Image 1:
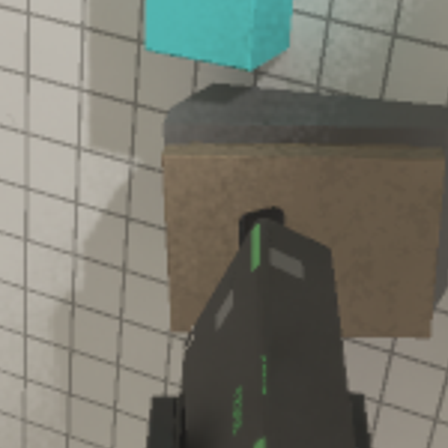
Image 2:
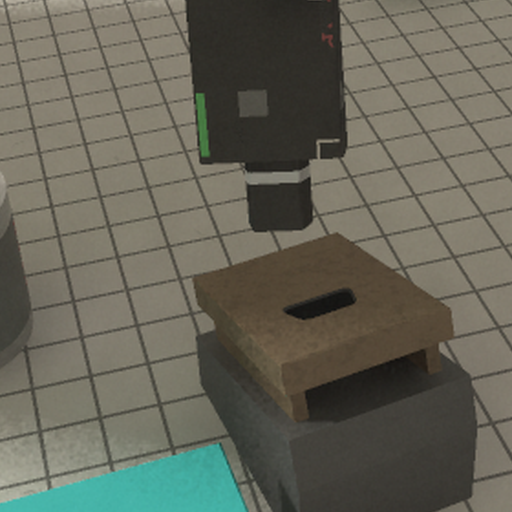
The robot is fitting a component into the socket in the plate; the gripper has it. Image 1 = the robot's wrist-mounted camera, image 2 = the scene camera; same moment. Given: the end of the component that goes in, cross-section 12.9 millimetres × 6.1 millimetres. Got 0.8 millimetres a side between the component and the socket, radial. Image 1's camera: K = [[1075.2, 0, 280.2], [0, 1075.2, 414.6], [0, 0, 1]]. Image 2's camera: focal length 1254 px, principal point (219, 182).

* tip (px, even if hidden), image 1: (255, 254)
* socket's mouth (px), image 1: (262, 245)
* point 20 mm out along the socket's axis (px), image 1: (255, 288)
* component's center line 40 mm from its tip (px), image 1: (257, 394)
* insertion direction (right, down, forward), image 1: [0.04, -0.51, 0.86]
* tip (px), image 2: (279, 227)
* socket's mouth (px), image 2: (322, 304)
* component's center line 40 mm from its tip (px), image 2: (264, 24)
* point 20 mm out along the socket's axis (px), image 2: (306, 213)
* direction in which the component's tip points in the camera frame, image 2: [0.08, 0.97, 0.23]
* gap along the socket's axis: 19.0 mm
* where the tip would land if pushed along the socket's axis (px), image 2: (295, 313)
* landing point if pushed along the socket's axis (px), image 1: (261, 215)
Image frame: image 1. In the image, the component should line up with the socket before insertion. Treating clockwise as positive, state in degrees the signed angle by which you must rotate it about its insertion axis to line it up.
-28.6°
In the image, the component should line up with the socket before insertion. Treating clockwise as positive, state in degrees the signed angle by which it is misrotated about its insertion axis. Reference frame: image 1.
+28.6°
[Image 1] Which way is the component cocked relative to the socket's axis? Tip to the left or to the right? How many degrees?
left, 4.7°
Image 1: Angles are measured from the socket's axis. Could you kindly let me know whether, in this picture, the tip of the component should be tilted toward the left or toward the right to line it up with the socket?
The tip should be tilted toward the right.
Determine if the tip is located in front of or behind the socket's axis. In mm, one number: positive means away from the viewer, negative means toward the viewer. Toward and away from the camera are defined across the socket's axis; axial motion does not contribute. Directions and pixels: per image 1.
-6.0
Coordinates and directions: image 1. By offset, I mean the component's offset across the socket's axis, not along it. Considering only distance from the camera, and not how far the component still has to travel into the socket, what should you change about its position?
Move it farther from the camera
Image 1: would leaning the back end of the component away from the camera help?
no
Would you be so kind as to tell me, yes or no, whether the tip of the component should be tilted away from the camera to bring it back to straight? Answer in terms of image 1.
Yes
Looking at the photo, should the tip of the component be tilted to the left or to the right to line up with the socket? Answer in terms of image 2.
To the right.
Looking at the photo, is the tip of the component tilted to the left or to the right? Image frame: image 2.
To the left.
